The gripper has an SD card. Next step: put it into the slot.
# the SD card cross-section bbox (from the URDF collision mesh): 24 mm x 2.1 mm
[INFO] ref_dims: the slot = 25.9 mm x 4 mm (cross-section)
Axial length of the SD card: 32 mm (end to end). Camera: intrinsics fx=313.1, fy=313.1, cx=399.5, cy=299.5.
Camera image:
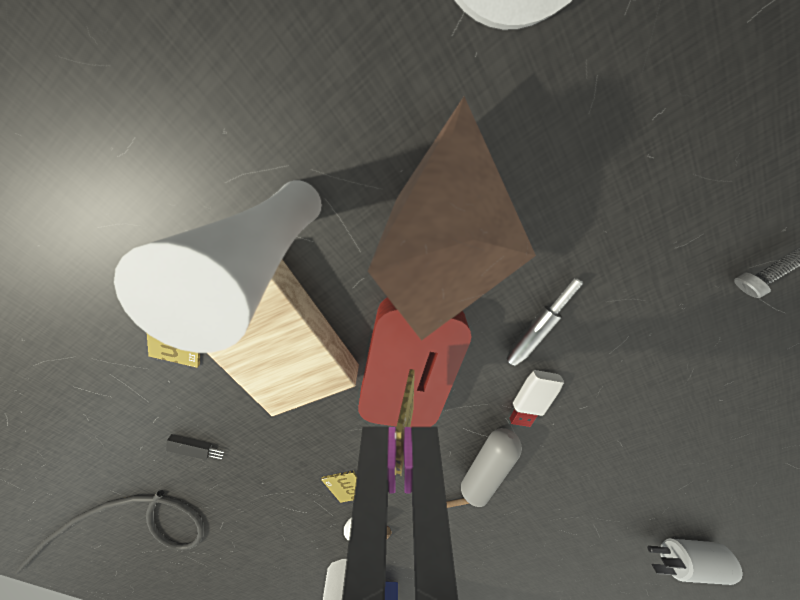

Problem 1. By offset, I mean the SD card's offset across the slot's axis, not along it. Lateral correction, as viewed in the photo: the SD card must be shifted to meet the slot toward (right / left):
Right
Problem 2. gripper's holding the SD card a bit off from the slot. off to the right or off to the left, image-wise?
to the left
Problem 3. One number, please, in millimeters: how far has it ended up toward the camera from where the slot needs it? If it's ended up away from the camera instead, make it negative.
+3.7 mm
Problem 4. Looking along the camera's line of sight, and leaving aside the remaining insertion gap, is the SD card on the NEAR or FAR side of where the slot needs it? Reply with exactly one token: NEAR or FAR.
NEAR
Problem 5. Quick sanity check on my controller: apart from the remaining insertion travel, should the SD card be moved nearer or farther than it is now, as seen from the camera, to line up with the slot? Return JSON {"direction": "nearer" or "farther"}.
{"direction": "farther"}
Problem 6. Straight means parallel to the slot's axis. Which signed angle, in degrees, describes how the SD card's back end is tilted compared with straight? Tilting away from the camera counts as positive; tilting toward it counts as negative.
-2.7°
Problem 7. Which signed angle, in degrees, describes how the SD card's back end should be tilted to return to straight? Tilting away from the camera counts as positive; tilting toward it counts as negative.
+2.7°
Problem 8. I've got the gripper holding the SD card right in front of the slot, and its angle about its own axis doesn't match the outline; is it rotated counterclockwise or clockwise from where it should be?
It's rotated 12.2° counterclockwise from where it should be.
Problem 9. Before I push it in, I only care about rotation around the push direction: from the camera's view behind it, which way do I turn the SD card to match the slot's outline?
Clockwise
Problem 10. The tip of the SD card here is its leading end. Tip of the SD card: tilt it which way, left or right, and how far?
10.1° to the left
